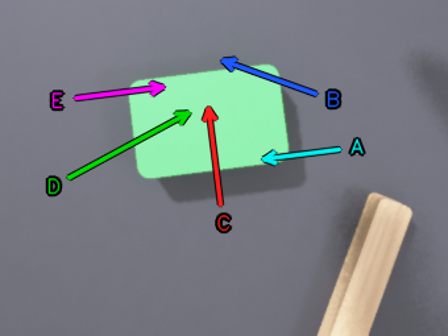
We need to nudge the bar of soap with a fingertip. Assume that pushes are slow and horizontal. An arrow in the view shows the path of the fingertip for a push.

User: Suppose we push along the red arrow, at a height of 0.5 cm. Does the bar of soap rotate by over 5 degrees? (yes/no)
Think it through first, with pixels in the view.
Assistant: The push goes from (220, 204) to (208, 108).
In the view, it goes mostly up.
The center of mass is at (209, 120).
The push's line passes through the center of mass.
Pushing up, through the center of mass, slides it with almost no turn.
Answer: no
